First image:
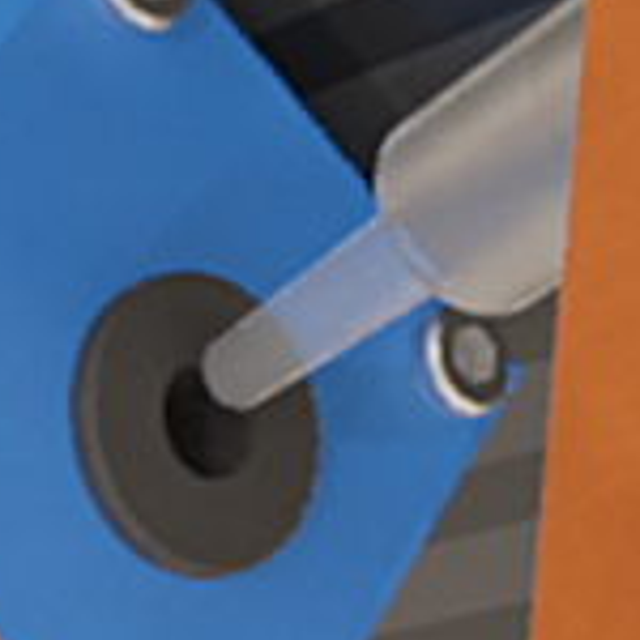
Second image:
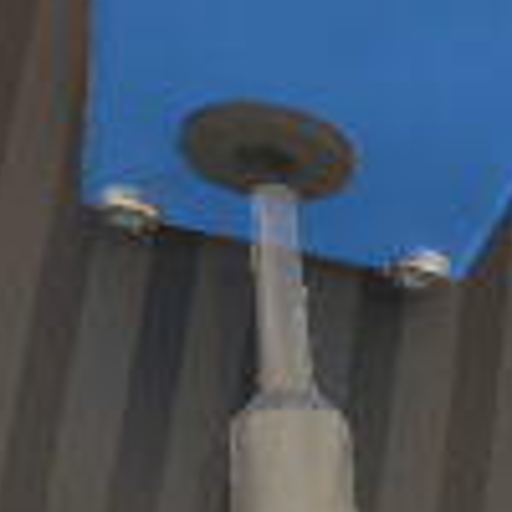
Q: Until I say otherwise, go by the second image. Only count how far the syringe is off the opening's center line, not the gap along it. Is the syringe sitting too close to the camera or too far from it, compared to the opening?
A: Too far

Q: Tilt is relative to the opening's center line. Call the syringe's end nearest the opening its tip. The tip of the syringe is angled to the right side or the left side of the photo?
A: It is angled to the left side.

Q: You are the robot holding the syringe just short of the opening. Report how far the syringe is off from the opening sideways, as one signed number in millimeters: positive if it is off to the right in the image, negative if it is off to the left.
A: +1 mm

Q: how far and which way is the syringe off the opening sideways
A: 1 mm right

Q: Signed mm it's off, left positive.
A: -1 mm
